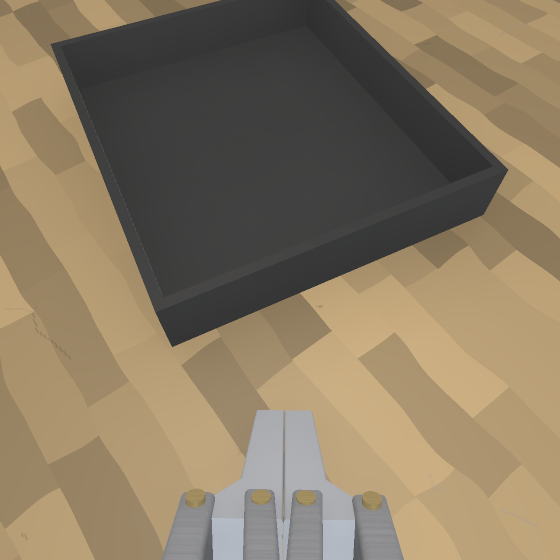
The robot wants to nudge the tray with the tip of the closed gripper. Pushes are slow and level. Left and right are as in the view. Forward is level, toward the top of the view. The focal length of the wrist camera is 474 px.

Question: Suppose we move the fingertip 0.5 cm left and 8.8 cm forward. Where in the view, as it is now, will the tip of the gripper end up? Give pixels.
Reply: (272, 216)

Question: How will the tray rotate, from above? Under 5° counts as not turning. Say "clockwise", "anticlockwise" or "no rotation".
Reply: no rotation

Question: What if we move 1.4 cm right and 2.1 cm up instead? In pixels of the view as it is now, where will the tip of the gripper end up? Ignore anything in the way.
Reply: (331, 407)
